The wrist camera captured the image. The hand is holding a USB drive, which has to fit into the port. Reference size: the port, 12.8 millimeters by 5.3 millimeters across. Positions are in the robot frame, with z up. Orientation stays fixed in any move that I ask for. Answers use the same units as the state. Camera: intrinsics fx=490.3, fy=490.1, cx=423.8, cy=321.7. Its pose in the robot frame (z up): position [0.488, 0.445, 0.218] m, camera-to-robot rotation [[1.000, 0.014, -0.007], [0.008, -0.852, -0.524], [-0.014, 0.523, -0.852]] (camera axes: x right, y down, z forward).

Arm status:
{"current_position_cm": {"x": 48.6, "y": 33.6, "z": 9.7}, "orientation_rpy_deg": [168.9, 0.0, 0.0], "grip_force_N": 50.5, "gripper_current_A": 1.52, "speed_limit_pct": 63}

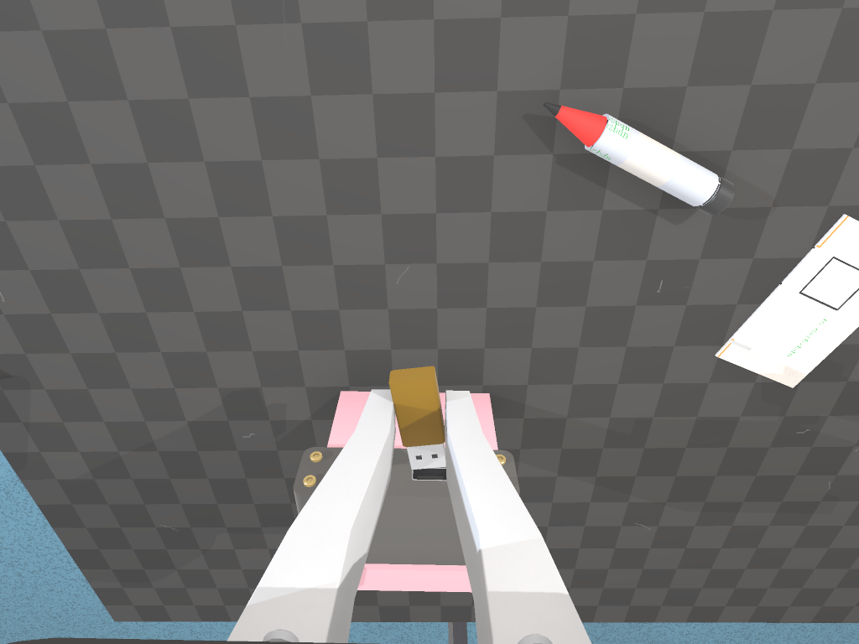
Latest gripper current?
1.52 A
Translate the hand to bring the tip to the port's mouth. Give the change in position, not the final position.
{"x": 0.1, "y": -1.2, "z": -0.6}
